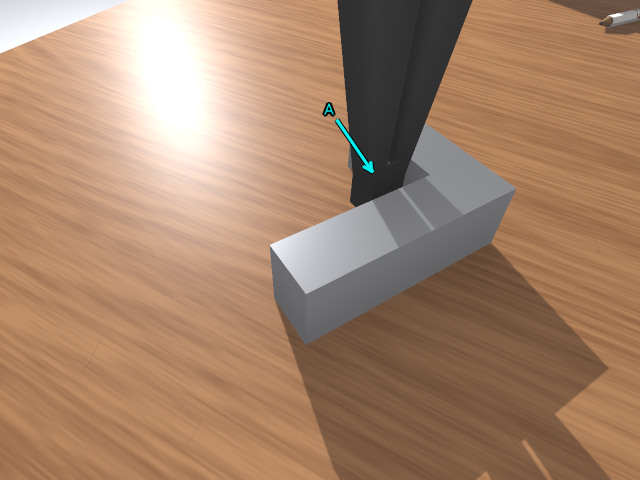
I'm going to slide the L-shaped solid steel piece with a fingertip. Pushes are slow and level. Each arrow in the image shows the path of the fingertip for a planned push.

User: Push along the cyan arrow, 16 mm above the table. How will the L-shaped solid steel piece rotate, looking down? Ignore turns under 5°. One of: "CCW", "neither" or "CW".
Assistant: neither
